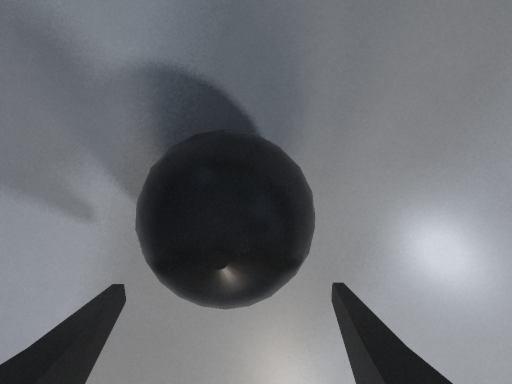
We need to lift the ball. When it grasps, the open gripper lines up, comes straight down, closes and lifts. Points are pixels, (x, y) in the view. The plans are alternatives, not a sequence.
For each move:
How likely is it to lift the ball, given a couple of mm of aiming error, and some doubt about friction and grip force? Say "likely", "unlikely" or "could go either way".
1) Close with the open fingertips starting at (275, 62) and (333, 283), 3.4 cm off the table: unlikely
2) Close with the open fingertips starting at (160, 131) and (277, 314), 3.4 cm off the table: likely
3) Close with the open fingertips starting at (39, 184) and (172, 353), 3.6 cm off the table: unlikely
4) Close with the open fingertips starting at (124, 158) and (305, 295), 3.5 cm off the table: likely
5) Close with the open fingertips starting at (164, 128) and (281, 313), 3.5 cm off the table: likely
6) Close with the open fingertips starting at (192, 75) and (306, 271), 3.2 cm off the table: could go either way
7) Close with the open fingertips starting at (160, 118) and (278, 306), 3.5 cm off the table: likely
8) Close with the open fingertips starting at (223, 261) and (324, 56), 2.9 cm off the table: unlikely
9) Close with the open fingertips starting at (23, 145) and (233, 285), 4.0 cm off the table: unlikely
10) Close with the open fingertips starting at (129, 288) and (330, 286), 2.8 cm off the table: unlikely
